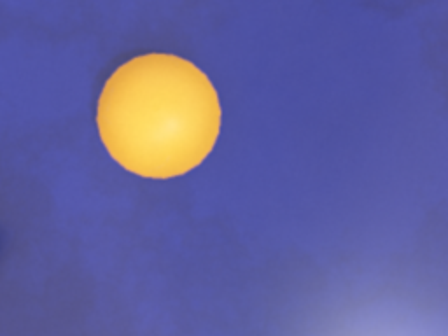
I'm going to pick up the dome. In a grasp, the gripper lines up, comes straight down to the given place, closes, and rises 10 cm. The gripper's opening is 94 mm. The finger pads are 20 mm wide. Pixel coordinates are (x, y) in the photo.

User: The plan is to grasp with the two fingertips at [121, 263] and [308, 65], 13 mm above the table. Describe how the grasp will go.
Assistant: A finger catches its edge, and pushes it aside.
